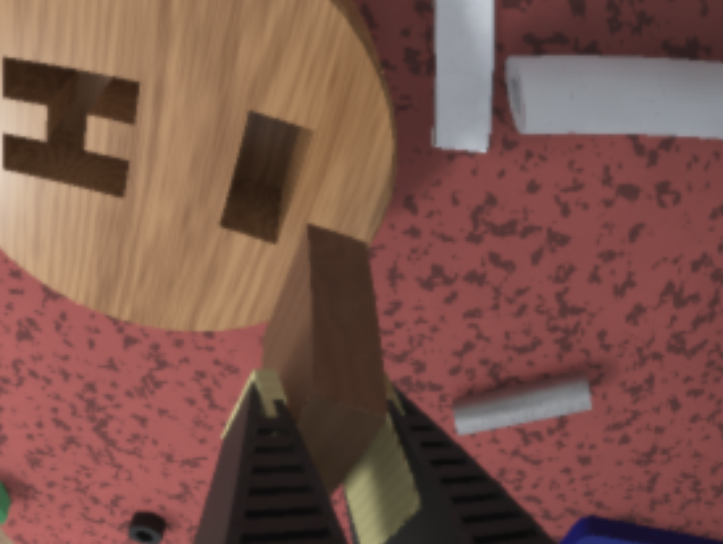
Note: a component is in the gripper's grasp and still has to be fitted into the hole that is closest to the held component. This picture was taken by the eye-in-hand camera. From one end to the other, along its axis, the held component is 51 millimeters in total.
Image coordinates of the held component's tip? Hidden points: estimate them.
(312, 290)
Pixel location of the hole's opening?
(264, 180)
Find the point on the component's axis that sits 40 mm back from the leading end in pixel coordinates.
(313, 419)
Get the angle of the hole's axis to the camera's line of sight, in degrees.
29 deg
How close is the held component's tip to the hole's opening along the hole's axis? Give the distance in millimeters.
27.0 mm
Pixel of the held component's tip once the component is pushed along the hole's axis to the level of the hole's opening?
(315, 226)
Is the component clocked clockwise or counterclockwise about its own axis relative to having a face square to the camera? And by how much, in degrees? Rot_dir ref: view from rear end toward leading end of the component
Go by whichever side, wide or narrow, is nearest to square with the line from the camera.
clockwise, 22 deg
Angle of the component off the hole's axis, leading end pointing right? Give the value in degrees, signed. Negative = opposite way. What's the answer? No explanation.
-3
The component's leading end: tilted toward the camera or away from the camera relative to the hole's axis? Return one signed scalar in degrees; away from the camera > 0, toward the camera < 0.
2
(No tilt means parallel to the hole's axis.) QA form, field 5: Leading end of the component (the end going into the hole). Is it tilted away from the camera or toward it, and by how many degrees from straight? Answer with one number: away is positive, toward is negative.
2°
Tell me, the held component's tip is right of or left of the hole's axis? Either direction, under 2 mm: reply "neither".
right
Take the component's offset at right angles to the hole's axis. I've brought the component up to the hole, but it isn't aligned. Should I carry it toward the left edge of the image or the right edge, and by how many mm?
The left edge, 14.2 mm
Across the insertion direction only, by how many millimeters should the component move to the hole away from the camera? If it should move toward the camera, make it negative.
-11.7 mm
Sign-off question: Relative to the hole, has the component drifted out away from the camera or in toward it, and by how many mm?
Out away from the camera, 11.7 mm
